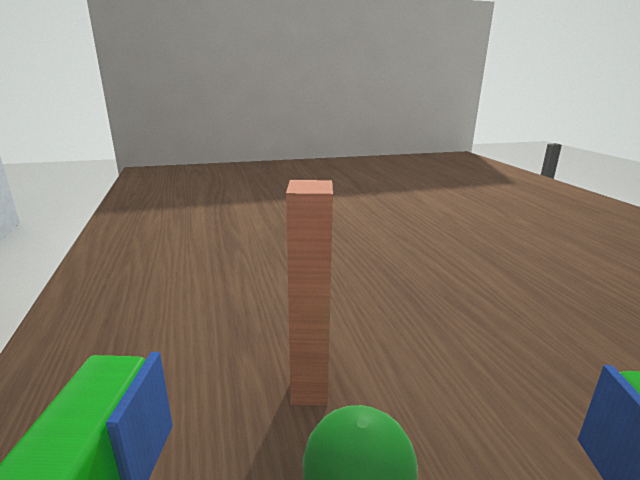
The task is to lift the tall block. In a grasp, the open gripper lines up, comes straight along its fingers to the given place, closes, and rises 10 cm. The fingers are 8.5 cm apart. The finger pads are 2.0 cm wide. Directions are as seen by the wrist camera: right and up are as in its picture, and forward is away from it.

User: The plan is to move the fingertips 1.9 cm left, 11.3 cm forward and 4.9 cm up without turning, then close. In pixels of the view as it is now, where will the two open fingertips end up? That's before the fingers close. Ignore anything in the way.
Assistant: (215, 202) and (393, 206)

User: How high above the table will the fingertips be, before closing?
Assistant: 11.1 cm

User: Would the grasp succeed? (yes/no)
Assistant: yes

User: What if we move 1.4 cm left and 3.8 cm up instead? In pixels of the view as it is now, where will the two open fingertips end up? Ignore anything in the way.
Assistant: (99, 204) and (518, 213)

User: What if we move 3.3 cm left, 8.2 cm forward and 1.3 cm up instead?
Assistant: (160, 284) and (372, 290)
